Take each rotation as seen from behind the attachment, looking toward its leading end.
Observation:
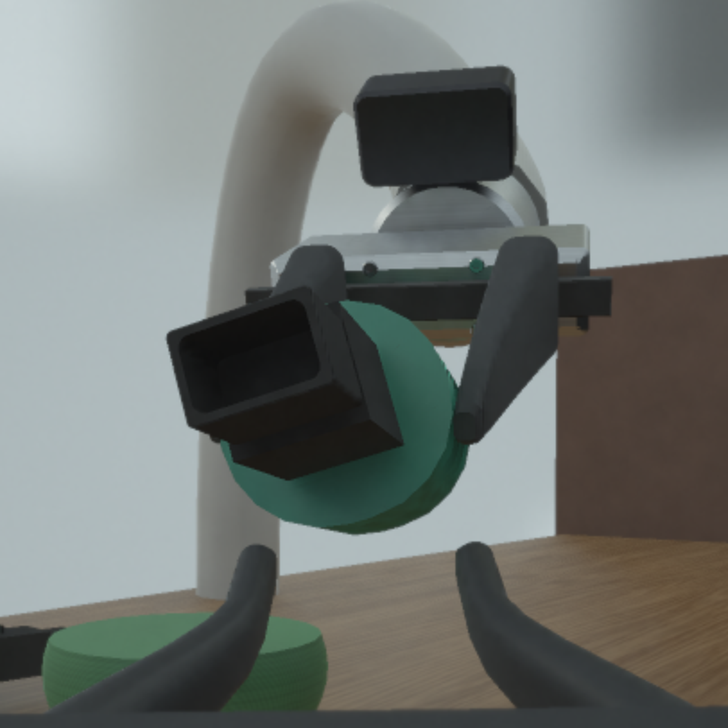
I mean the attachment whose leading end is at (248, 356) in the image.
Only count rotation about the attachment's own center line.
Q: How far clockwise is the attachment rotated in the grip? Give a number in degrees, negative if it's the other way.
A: +17.1
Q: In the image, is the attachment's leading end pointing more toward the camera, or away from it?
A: Toward
